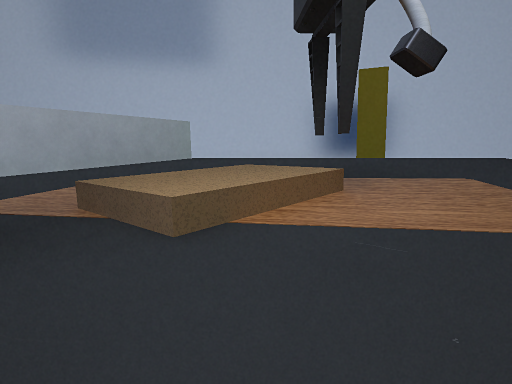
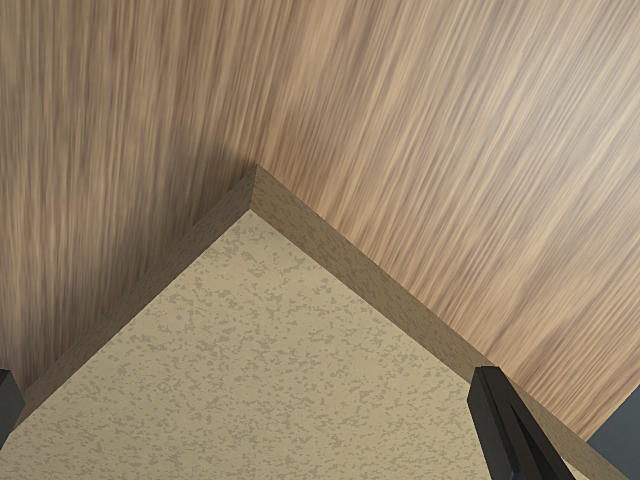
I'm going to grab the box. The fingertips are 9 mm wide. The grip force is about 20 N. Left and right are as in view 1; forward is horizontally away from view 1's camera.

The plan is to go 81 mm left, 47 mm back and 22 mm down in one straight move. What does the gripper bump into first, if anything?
Nothing
